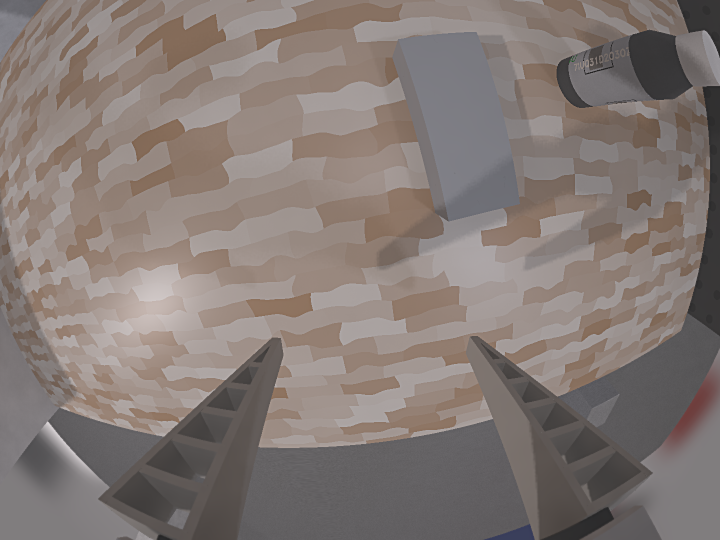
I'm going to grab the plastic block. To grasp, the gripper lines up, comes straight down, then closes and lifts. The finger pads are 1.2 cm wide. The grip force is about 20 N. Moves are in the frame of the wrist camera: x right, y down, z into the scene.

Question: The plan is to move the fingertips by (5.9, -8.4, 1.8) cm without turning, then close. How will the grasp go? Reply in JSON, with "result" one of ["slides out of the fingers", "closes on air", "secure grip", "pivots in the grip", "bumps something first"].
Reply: {"result": "secure grip"}

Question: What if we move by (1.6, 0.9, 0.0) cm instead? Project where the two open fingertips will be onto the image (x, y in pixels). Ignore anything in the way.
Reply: (310, 363) and (490, 357)

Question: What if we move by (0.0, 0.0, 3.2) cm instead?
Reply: (295, 333) and (450, 332)

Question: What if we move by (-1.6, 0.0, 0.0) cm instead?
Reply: (255, 345) and (441, 346)

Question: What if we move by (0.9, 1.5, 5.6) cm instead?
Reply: (315, 346) and (451, 344)

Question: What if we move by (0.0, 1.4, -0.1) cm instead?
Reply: (283, 372) and (466, 369)

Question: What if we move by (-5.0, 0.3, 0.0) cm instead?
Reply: (204, 344) and (379, 353)

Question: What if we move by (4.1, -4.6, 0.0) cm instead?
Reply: (358, 260) and (531, 262)
